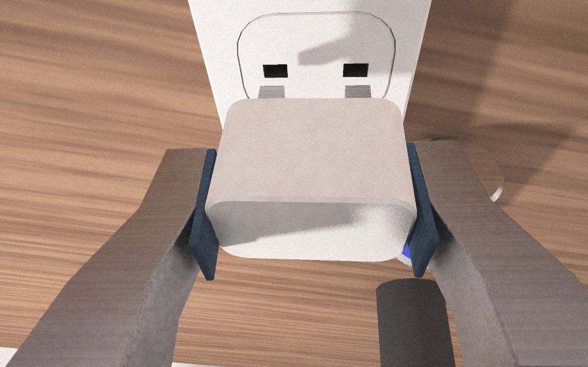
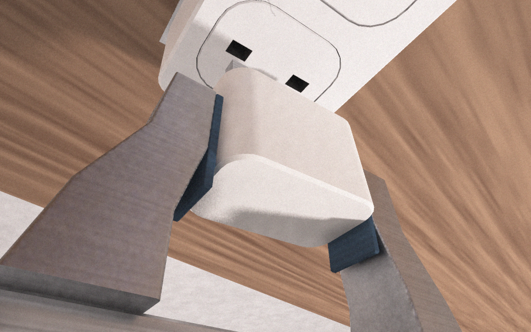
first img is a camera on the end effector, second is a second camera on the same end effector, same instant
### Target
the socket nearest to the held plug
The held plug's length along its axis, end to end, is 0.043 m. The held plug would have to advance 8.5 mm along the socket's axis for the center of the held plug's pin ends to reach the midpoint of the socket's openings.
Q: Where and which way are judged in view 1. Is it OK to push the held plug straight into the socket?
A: Yes. It's lined up and straight, so slide it straight in.
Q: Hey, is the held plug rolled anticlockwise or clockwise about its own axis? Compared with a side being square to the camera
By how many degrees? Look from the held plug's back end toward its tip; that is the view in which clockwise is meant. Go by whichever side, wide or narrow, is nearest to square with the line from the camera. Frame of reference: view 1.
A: 2° anticlockwise
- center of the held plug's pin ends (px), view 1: (314, 90)
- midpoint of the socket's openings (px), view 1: (315, 70)
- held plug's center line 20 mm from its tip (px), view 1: (312, 146)
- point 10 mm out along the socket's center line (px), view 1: (314, 94)
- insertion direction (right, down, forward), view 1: [0.06, -0.79, 0.61]
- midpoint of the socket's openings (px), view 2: (269, 68)
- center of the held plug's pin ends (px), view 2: (270, 85)
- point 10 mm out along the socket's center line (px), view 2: (271, 88)
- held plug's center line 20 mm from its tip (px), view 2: (276, 134)
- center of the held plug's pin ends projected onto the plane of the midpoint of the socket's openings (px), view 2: (269, 68)
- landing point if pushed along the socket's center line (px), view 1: (315, 70)
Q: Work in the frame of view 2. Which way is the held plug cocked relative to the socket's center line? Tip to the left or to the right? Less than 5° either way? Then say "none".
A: none
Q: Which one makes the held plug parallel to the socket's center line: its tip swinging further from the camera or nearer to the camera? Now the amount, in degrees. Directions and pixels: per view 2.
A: 0°
